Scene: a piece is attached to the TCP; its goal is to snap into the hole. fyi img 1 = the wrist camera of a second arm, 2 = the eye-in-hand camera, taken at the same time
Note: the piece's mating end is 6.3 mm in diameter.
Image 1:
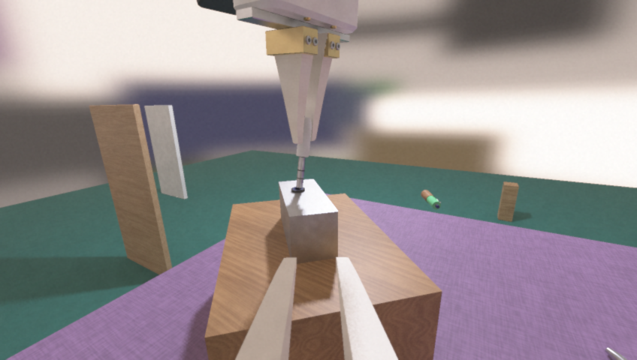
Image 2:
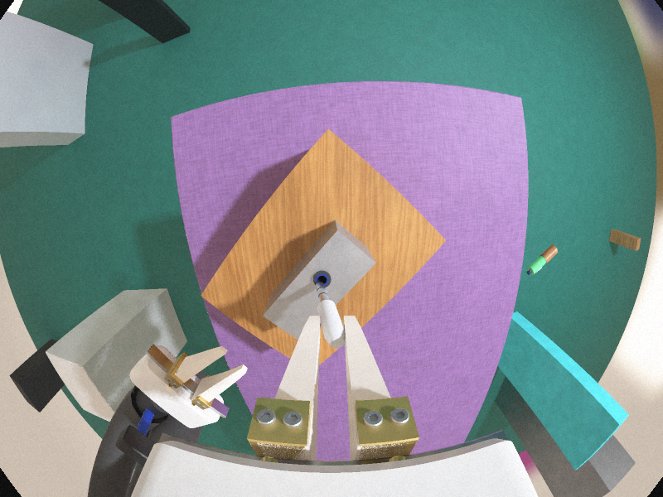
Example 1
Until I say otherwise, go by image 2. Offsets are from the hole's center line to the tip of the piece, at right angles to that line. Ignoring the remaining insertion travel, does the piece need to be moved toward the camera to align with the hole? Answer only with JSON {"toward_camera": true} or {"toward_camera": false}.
{"toward_camera": true}
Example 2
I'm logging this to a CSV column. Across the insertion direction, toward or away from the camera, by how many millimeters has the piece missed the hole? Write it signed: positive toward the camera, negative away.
-3.4
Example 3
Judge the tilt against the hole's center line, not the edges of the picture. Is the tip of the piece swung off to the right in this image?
No.
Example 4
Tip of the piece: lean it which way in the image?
Right
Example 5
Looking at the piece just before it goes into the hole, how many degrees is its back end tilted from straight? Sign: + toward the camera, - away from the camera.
-3°
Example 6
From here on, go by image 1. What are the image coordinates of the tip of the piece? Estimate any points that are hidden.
[299, 187]
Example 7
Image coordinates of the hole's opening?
[297, 188]
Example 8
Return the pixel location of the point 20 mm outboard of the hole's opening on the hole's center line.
[297, 168]
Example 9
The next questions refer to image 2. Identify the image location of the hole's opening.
[322, 280]
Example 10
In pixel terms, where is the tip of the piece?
[319, 285]
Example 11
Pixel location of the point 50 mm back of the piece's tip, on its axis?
[332, 326]
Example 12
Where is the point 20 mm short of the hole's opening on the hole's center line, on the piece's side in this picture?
[322, 292]
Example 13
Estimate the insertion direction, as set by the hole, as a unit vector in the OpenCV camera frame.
[-0.04, -0.27, 0.96]
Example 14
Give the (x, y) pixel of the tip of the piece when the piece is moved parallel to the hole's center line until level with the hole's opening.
[319, 284]
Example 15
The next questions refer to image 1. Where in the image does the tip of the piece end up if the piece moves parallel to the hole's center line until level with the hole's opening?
[299, 189]
